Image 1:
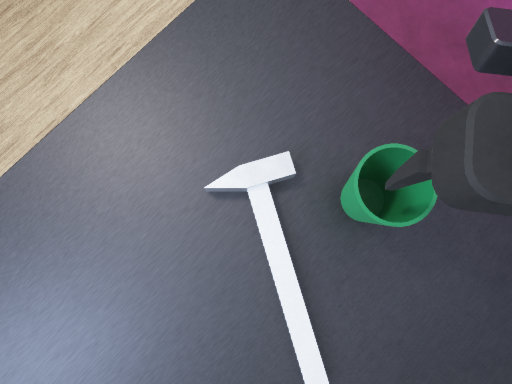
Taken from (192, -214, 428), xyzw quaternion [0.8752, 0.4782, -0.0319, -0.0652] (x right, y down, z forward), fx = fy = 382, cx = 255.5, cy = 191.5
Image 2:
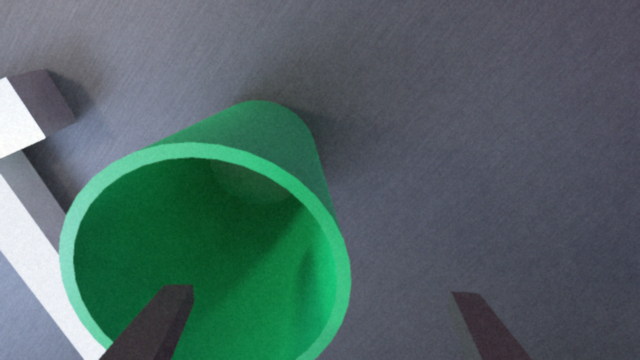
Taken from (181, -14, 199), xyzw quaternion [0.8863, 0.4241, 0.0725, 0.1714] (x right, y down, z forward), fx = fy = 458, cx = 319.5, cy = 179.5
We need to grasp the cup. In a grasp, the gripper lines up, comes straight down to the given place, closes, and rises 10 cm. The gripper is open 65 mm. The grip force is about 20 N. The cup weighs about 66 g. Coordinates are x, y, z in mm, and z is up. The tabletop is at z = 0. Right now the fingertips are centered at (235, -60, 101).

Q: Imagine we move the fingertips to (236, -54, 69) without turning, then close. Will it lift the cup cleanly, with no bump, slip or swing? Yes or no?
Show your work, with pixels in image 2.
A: Open fingertips: (234, 226) and (439, 231)
Their height above the table: 69 mm
Way in: clear.
The fingers overlap it by 31 mm from their tips.
Width at the pads: 7 mm
Once gripped, the pads press on it about 5° from head-on.
Weight: about 66 g
Center of mass: (241, 198), 34 mm horizontally from the middle of where it's gripped
The pads can hold that.
Answer: Yes

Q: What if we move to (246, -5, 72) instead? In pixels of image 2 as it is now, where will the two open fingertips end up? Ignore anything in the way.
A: (379, 161) and (603, 167)

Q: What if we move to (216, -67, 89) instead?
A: (137, 235) and (376, 241)

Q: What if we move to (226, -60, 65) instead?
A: (203, 208) and (405, 213)
